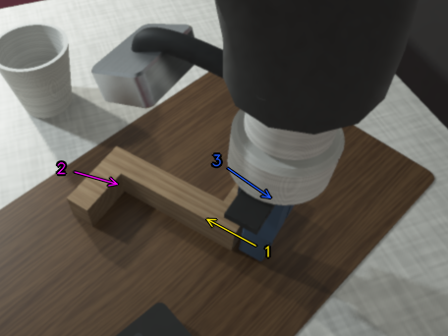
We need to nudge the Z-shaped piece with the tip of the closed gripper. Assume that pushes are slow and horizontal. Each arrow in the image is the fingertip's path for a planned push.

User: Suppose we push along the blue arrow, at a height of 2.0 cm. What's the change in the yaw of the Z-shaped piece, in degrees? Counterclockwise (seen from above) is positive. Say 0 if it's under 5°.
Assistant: -15
